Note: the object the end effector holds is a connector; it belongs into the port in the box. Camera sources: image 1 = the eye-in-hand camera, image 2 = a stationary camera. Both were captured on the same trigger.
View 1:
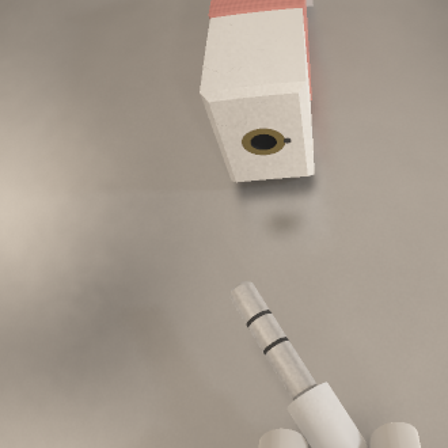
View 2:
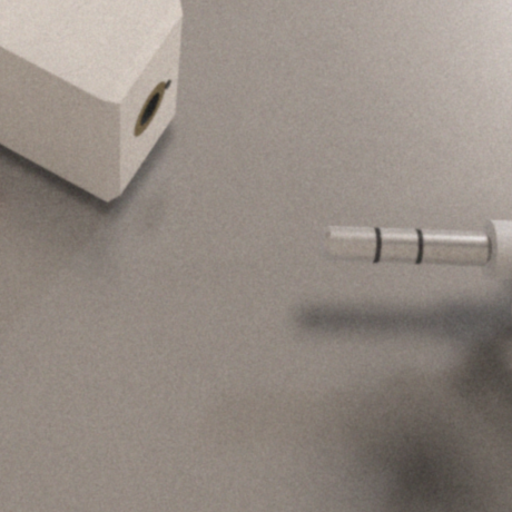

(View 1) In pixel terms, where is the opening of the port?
[263, 142]
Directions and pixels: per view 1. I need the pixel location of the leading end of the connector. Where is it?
[239, 287]
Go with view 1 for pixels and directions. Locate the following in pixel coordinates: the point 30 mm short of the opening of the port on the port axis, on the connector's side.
[263, 242]
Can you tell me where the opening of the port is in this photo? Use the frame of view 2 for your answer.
[149, 108]
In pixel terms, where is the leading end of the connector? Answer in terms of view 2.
[322, 243]
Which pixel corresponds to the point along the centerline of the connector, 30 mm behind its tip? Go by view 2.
[488, 249]
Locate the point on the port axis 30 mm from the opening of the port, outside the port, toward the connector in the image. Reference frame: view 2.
[293, 183]
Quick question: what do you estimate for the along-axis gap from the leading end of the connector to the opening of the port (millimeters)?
39.6 mm
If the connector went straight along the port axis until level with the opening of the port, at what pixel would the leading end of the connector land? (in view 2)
[132, 142]
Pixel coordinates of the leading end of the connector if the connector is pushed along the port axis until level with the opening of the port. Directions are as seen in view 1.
[242, 151]
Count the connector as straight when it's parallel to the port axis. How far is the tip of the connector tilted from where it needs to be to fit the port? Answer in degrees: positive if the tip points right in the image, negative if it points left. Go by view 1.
-29.2°
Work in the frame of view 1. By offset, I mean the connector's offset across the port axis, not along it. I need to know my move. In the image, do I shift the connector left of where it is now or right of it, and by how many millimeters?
Right of it, 5.6 mm
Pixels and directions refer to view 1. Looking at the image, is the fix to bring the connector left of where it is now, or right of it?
The fix is to bring it right.
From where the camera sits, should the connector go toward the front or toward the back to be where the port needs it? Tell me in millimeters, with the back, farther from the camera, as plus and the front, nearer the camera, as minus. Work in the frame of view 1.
-4.2 mm
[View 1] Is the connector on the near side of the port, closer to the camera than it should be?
No
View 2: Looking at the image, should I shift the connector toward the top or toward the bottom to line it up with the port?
Shift it toward the top of the image.
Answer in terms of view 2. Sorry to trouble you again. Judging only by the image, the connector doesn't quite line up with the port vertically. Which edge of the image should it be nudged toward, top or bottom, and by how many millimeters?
Top, 7.0 mm
